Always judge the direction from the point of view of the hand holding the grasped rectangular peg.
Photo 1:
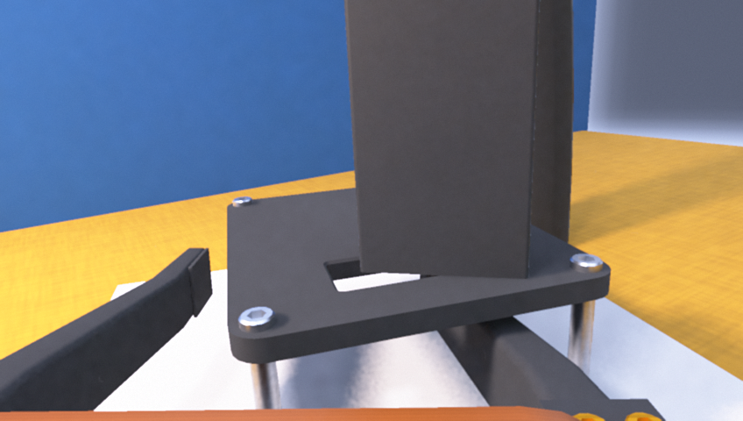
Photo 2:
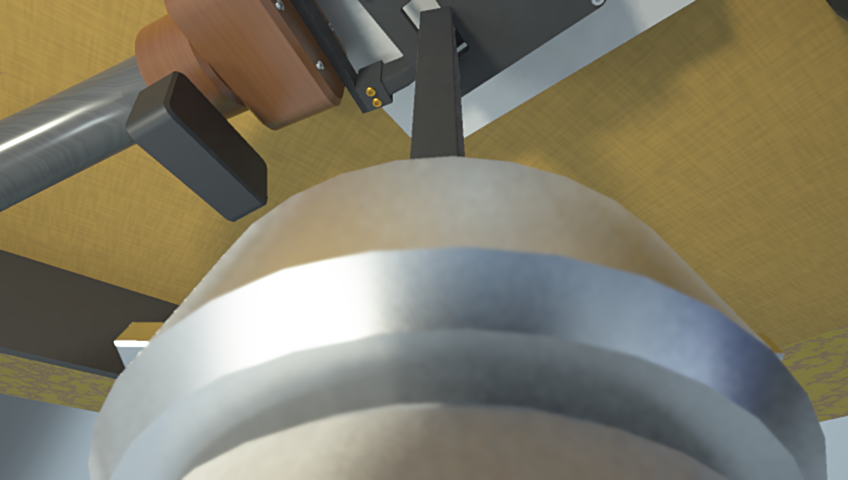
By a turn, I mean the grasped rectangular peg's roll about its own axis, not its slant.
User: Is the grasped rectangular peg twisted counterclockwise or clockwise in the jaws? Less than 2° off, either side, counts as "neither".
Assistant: counterclockwise

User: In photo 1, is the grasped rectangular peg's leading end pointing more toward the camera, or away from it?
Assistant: away
